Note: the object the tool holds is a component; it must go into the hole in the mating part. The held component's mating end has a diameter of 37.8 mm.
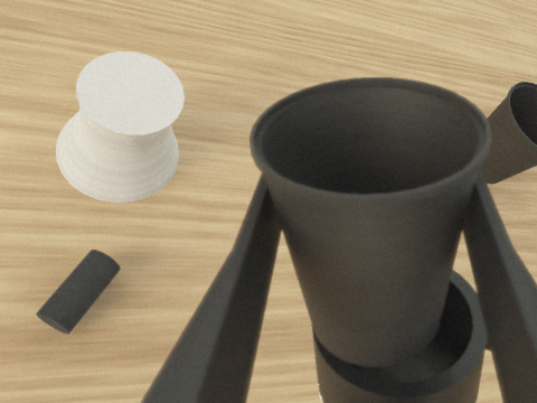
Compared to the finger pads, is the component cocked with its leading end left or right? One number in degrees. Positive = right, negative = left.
1

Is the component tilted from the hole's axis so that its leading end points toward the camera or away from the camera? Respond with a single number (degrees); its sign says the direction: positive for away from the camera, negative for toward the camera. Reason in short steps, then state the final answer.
If it were straight, the component would be seen about 40° from end-on
It's seen about 41° from end-on
Its tail end leans 41 - 40 = 1° away from the camera, so its leading end points toward the camera
Final answer: -1

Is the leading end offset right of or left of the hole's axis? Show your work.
Leading end at [375, 309], hole at [398, 314]
Gap along the axis ≈ 2.8 mm
Pushed straight in, it lands at [375, 316]
Its miss has a component of 23.3 px left
Scale that way ≈ 3.37 px/mm
Offset = 23.3 / 3.37 = 6.9 mm
Final answer: Left

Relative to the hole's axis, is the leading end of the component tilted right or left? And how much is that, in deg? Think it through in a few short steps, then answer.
Leading end at [375, 309]
50 mm back along its center line: [370, 168]
If it were straight, that would be at [374, 170]
The difference has a component of 3.4 px left
At about 4.08 px/mm, that's 3.4 / 4.08 = 0.8 mm
Its tail end leans asin(0.8 / 50) = 1° that way, so its leading end points right
Final answer: Right, 1°

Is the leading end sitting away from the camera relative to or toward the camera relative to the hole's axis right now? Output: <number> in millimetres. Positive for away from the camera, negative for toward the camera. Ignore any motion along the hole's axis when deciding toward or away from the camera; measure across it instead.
-0.8

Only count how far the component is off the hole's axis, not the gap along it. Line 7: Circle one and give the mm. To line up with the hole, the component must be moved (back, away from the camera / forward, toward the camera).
Back, away from the camera, 0.8 mm

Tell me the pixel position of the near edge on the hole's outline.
[399, 382]

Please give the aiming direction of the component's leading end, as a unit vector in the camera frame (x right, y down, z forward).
[0.04, 0.87, 0.50]

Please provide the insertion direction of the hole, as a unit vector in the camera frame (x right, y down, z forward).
[0.02, 0.86, 0.51]
